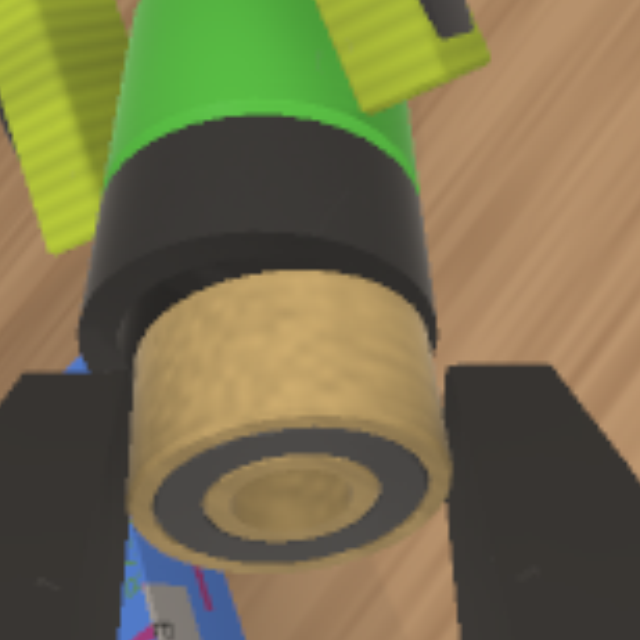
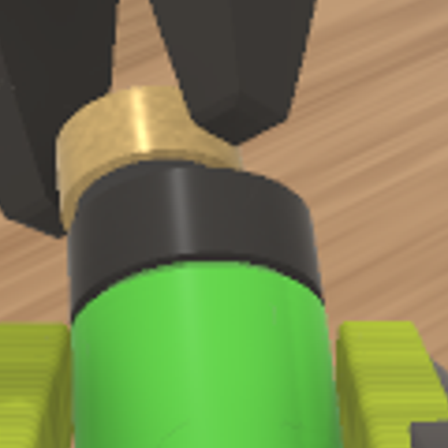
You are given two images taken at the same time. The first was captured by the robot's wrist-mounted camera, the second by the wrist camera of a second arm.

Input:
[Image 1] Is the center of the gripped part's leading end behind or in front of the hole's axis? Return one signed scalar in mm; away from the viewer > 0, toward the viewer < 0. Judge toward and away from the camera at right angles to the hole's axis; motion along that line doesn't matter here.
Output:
-3.2
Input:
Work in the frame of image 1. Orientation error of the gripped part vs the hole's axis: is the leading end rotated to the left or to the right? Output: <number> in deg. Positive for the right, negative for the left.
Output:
-4
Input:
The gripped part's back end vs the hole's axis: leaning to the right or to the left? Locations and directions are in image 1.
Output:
right
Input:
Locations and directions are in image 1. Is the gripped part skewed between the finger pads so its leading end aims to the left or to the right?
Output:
left
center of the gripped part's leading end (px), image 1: (283, 359)
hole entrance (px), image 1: (258, 343)
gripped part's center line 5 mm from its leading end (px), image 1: (288, 440)
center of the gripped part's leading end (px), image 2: (155, 207)
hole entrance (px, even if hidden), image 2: (190, 237)
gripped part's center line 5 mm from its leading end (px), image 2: (149, 168)
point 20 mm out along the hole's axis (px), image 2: (176, 83)
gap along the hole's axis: 3.0 mm
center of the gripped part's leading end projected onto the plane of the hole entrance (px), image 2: (157, 232)
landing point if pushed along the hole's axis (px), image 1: (283, 316)
